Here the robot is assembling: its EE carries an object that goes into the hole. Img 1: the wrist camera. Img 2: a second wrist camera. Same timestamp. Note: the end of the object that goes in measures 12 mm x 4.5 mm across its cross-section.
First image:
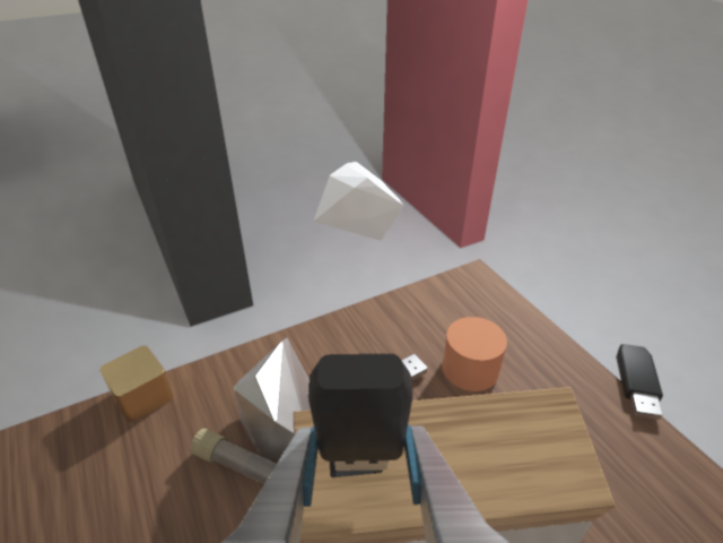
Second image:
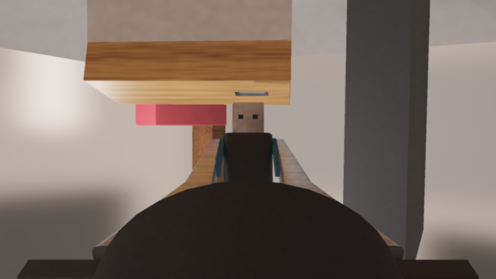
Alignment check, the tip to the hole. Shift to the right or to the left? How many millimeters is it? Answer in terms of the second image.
right, 1.3 mm
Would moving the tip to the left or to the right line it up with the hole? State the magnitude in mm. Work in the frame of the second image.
right, 1.3 mm
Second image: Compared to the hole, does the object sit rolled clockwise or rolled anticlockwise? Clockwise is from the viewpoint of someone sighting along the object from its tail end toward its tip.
clockwise
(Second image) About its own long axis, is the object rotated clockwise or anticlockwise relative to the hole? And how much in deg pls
clockwise, 5°
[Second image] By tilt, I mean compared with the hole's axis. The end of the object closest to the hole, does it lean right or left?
It leans left.
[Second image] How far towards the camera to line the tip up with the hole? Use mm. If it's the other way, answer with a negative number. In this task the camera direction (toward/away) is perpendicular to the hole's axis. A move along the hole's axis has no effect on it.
-0.3
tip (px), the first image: (361, 460)
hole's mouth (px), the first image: (355, 464)
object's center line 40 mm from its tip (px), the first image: (360, 387)
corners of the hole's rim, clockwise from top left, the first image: (328, 456), (380, 451), (383, 472), (330, 478)
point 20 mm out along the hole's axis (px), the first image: (357, 434)
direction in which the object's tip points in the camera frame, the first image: [0.00, 0.61, 0.80]
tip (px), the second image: (248, 103)
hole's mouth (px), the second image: (251, 93)
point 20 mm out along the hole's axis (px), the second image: (250, 145)
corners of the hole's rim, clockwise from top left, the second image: (234, 91), (267, 91), (268, 96), (235, 95)
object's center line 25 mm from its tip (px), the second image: (248, 169)
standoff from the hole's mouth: 4.0 mm
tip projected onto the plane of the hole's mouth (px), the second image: (248, 93)
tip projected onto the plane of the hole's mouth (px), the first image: (361, 465)
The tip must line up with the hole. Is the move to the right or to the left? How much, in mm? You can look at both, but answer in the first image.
left, 1.3 mm
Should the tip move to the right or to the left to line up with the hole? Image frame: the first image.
left
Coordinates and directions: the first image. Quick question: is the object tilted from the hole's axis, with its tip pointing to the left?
no
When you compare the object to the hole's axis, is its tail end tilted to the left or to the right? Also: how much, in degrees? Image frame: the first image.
left, 2°
